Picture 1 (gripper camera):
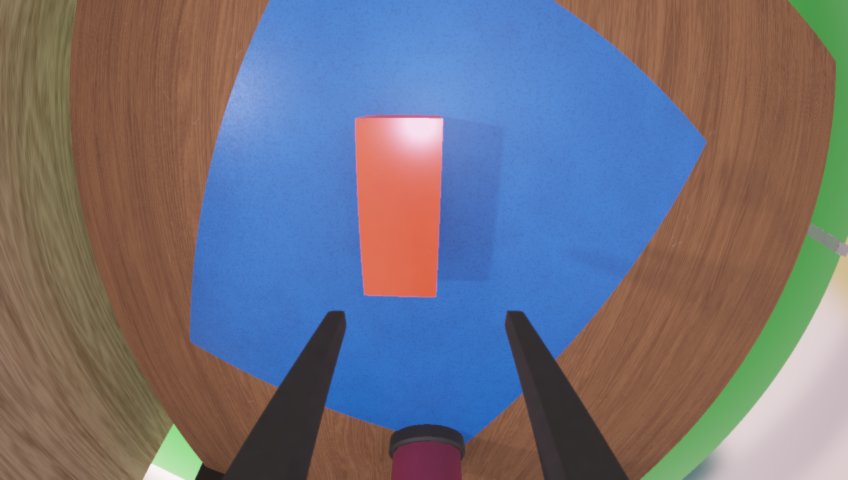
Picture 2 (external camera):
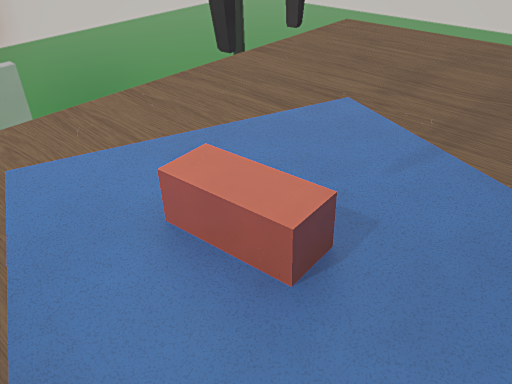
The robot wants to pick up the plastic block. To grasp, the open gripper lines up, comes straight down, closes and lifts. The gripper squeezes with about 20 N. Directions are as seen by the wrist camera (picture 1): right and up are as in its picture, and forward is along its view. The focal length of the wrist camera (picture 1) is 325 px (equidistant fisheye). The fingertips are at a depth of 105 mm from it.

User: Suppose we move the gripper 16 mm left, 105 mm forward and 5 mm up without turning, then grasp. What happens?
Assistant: It's held firmly, and lifts cleanly.
